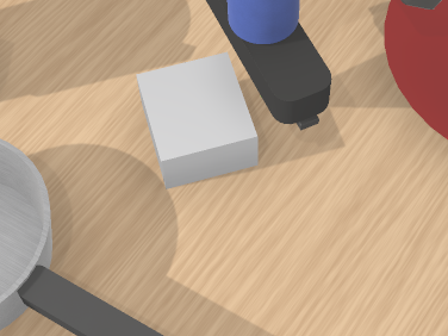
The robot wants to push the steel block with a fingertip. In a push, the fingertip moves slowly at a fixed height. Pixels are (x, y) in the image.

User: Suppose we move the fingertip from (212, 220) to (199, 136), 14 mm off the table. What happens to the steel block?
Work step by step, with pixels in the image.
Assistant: In the image, it goes mostly up.
The center of mass is at (197, 119).
The push's line passes through the center of mass.
Pushing up, through the center of mass, slides it with almost no turn.
Answer: It slides along with almost no turn.
